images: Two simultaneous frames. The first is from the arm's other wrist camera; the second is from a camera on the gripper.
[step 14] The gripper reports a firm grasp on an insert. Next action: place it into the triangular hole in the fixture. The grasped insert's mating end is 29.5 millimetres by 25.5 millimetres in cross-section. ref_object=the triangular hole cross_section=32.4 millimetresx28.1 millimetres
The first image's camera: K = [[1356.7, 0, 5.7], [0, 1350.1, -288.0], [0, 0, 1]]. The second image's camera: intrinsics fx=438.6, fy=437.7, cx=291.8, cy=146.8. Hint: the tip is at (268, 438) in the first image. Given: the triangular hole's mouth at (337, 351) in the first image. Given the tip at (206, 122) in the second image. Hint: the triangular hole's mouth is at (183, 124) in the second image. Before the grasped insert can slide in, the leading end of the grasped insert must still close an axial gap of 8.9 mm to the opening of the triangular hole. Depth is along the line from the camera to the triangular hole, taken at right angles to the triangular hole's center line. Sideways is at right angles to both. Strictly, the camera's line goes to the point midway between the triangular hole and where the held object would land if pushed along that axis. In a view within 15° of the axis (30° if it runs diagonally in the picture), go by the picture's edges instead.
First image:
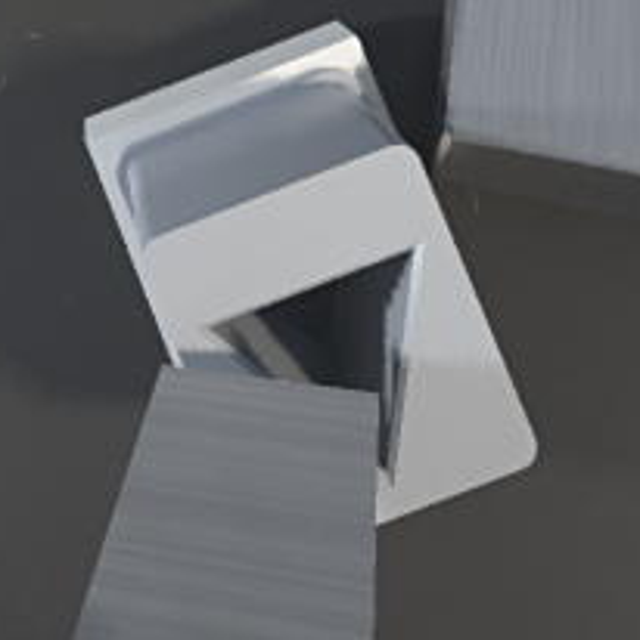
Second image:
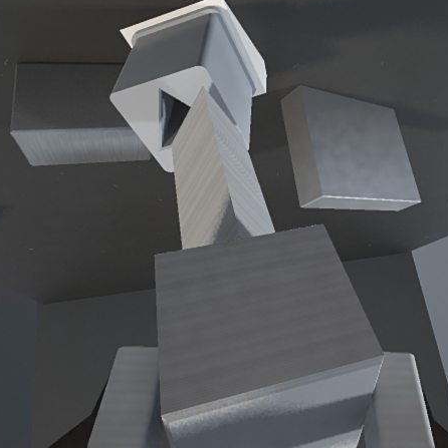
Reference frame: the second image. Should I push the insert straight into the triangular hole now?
No. Swing the insert's tail end 11.5° to the left and 9.8° away from the viewer, pivoting on its tip. Turn it 21.9° anticlockwise, as seen from its tail end. Move the insert 8.9 mm to the left and 11.0 mm away from the viewer. Then guide it straight in.
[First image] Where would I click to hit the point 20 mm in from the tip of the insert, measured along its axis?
(253, 529)
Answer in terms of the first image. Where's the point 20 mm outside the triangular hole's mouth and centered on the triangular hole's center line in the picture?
(368, 413)
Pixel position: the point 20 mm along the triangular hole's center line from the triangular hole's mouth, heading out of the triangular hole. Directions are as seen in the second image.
(175, 156)
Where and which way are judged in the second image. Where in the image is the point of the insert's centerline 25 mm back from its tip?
(214, 159)
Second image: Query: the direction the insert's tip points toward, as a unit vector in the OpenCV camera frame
[-0.27, -0.57, 0.77]
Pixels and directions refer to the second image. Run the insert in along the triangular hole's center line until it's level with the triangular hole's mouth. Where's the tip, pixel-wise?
(208, 109)
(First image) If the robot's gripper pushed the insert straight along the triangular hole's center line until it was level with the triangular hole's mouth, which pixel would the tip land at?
(259, 410)
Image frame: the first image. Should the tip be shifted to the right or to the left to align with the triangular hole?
right
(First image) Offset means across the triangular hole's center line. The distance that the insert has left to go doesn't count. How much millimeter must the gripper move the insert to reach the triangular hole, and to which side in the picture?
13.7 mm to the right
